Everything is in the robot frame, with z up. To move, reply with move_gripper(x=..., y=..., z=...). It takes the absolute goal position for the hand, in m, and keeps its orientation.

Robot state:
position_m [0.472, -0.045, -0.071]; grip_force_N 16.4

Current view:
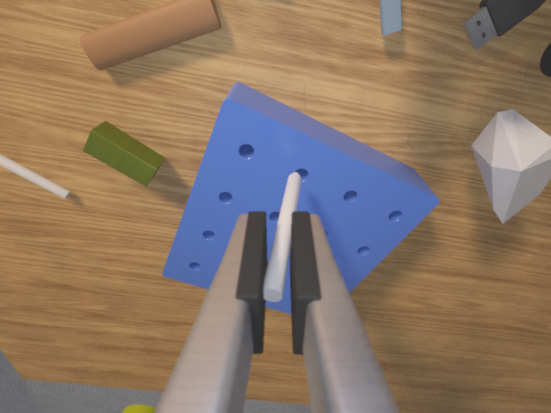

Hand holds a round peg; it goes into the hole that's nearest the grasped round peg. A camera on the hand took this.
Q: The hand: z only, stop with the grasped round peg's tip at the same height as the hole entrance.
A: move_gripper(x=0.472, y=-0.045, z=-0.080)
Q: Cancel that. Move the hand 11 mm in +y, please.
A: move_gripper(x=0.472, y=-0.034, z=-0.071)
